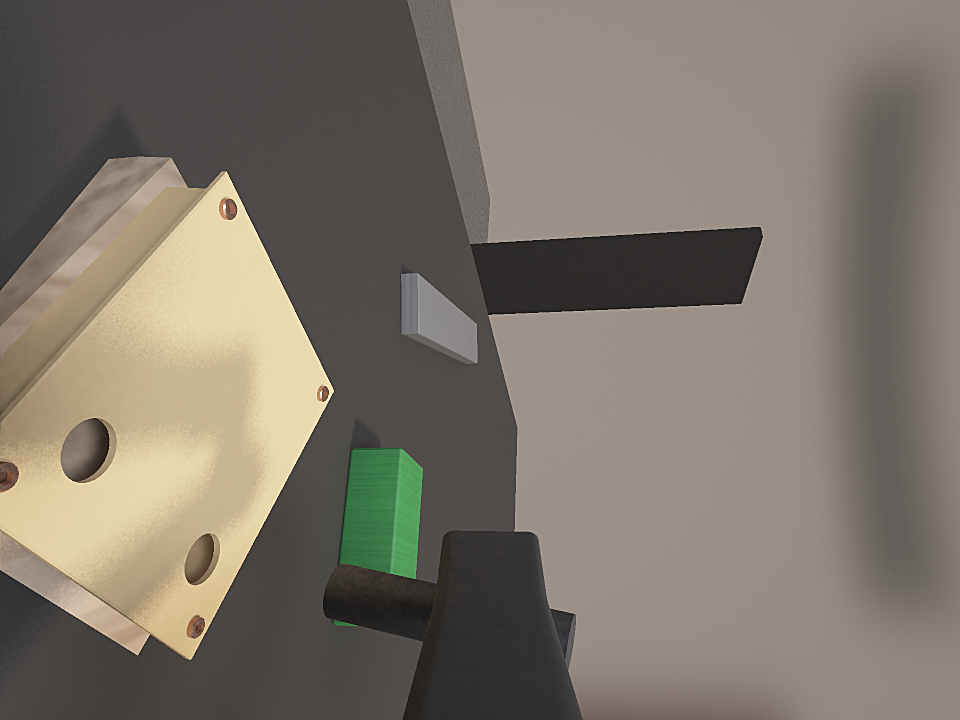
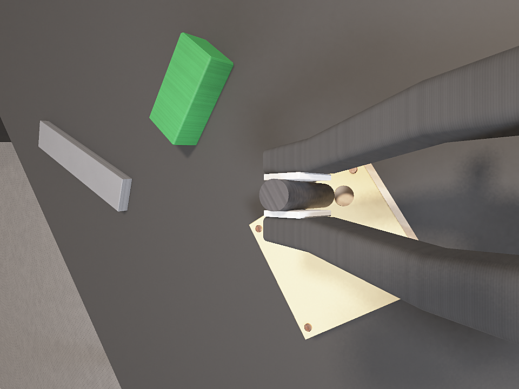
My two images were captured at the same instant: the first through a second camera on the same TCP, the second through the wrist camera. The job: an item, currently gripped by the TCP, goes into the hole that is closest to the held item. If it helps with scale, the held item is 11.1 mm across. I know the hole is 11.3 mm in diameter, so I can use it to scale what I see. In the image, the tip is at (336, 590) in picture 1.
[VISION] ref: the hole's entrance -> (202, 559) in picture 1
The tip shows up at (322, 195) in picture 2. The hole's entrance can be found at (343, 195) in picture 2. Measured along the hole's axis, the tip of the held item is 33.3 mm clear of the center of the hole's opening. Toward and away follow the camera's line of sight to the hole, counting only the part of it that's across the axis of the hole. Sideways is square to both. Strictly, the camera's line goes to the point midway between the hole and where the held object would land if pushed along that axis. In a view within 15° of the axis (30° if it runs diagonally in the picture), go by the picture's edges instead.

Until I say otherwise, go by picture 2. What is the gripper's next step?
It's lined up and straight, so guide it straight in.
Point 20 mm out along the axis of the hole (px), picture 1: (281, 577)
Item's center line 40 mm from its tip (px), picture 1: (523, 634)
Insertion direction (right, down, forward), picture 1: [-0.96, -0.11, 0.27]
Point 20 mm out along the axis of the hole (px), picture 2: (331, 195)
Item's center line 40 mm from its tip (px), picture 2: (285, 195)
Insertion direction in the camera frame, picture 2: [0.48, 0.01, 0.88]
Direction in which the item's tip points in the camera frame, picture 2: [0.48, 0.00, 0.88]
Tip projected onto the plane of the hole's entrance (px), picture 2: (343, 195)
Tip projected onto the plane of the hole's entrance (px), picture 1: (202, 559)
